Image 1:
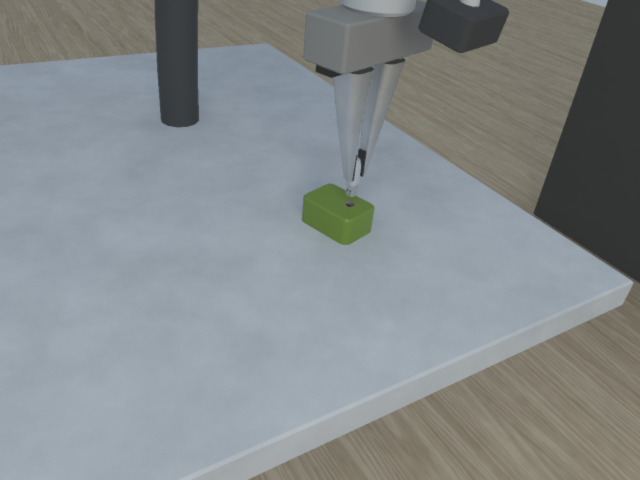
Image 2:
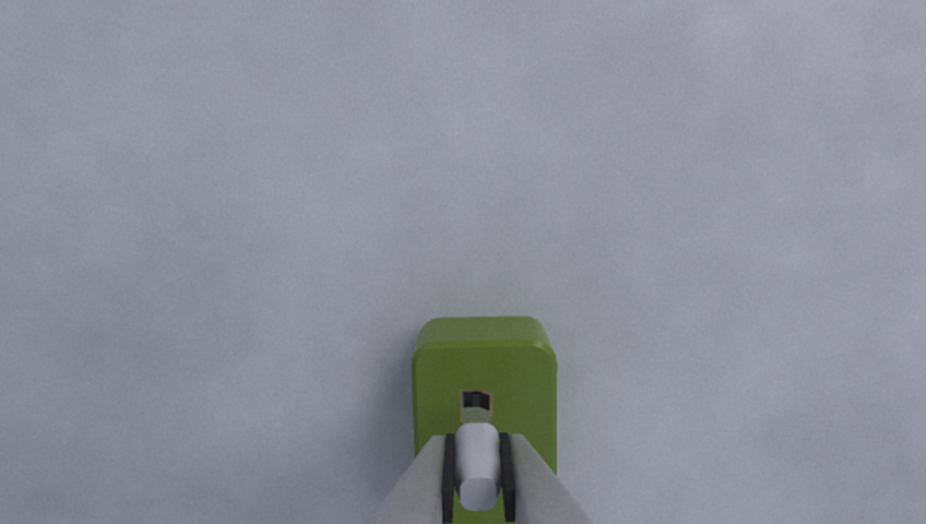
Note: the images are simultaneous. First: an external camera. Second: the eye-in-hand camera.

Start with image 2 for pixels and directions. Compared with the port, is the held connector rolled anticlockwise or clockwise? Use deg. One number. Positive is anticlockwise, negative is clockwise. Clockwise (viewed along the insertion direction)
0
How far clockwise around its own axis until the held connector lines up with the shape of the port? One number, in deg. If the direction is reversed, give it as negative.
0
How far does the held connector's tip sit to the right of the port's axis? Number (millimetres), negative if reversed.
0.1
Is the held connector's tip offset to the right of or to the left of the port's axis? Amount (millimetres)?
Right, 0.1 mm
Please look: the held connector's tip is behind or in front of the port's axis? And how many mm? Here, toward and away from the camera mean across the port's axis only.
0.0 mm
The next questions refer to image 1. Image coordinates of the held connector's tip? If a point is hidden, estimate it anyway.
(350, 194)
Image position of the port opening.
(349, 204)
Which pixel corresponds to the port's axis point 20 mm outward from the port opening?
(351, 185)
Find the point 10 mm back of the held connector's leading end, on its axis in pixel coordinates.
(351, 185)
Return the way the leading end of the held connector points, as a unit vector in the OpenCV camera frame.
[-0.08, 0.82, 0.57]
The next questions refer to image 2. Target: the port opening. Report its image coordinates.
(476, 405)
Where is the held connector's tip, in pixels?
(476, 420)
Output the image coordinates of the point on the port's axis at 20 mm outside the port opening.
(476, 436)
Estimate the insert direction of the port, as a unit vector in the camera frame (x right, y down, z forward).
[0.01, -0.18, 0.98]
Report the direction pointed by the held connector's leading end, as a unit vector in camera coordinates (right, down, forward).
[0.01, -0.18, 0.98]
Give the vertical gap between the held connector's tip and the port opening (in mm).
10.3 mm
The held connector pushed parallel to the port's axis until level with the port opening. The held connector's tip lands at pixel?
(476, 405)
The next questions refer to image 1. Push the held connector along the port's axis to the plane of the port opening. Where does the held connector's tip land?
(349, 204)
